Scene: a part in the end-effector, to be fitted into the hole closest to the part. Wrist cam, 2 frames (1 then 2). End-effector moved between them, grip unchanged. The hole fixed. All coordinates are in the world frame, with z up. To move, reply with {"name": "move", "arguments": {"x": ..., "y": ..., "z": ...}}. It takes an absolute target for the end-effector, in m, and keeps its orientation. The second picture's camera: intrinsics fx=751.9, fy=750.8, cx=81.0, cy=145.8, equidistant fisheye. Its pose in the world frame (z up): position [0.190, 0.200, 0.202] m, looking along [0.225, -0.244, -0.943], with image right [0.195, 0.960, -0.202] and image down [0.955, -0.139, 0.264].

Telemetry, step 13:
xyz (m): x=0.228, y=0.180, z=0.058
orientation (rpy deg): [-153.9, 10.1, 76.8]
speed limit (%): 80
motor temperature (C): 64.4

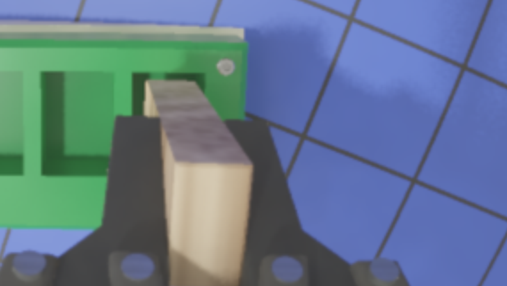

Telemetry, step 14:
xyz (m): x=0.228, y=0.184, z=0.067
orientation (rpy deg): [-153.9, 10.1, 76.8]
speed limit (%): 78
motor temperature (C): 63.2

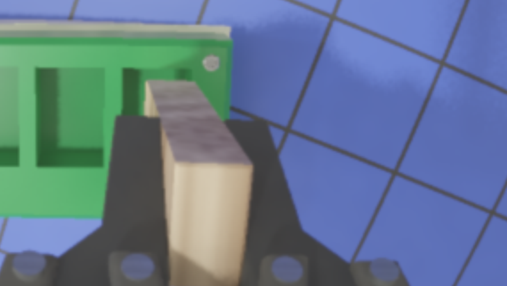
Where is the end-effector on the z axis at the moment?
0.067 m
